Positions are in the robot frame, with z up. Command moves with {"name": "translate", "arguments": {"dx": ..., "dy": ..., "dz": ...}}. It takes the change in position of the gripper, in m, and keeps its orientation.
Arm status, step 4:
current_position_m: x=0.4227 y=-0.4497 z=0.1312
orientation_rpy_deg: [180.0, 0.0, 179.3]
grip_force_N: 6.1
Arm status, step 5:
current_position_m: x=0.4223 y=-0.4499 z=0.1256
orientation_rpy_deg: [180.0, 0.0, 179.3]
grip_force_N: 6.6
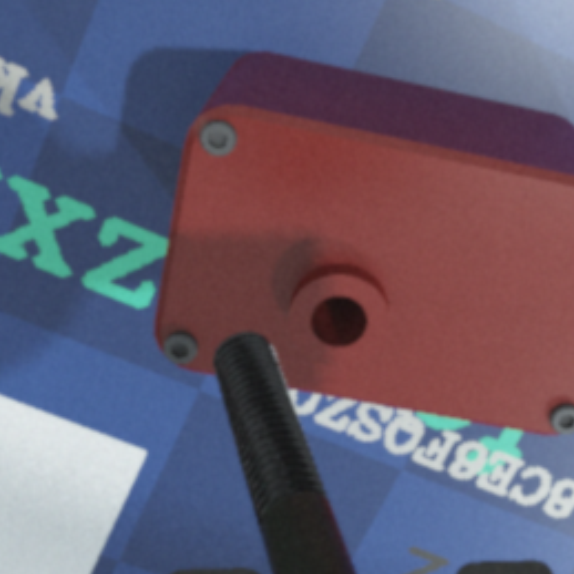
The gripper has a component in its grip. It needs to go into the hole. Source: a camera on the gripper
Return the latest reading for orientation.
[180.0, 0.0, 179.3]
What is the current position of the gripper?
x=0.4223 y=-0.4499 z=0.1256
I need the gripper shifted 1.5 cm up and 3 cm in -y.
{"name": "translate", "arguments": {"dx": 0.0000, "dy": -0.0300, "dz": 0.0150}}
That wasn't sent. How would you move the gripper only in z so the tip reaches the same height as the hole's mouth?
{"name": "translate", "arguments": {"dx": 0.0000, "dy": 0.0000, "dz": -0.0319}}
